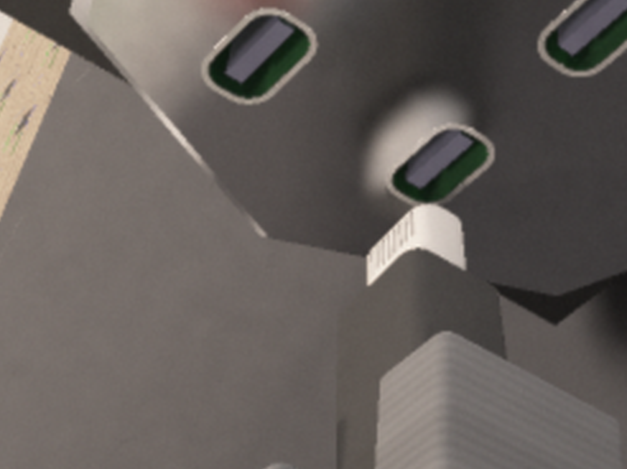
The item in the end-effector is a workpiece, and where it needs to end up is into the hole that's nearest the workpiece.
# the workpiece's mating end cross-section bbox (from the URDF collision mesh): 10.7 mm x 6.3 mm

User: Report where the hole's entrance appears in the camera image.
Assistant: (439, 166)
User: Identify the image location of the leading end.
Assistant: (414, 241)
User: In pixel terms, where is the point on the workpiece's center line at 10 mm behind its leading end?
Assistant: (418, 312)
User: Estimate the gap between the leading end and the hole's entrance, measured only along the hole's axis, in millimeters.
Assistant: 3.9
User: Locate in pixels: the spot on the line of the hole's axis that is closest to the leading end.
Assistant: (439, 193)
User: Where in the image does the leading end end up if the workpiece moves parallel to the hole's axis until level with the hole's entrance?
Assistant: (415, 213)
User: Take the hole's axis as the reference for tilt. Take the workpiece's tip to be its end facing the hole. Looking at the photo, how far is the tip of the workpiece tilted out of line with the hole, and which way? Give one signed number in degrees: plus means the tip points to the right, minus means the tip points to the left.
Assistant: -3°
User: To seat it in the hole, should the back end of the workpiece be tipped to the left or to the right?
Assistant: left
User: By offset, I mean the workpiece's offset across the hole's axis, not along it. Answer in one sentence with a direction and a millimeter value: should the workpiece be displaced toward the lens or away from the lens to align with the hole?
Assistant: It should be displaced 6.9 mm toward the lens.
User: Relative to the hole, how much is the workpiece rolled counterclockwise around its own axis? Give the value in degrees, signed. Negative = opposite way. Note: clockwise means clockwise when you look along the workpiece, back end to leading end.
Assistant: 0
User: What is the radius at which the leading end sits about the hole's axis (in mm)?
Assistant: 7.4
